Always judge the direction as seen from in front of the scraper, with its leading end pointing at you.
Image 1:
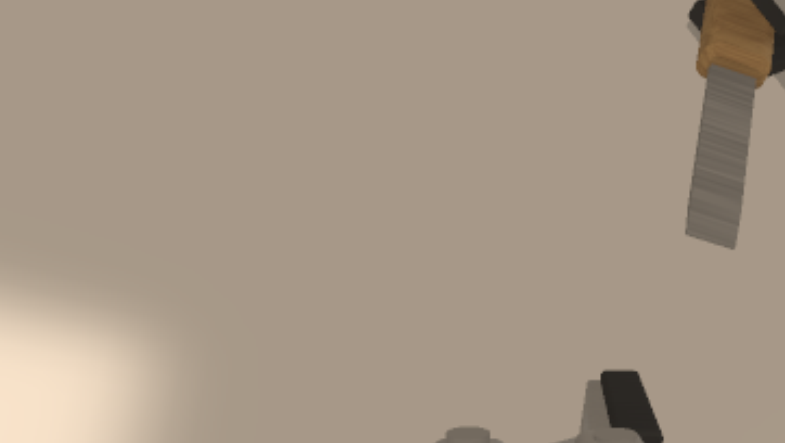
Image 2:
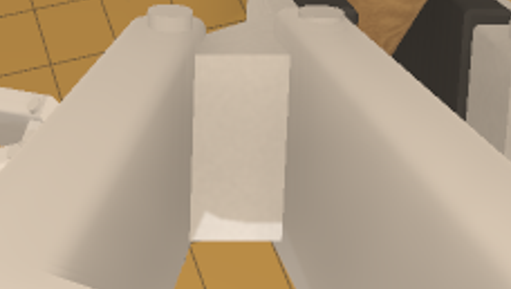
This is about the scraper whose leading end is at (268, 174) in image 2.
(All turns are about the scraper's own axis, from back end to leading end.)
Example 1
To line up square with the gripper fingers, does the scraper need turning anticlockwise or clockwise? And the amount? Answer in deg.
5 degrees clockwise
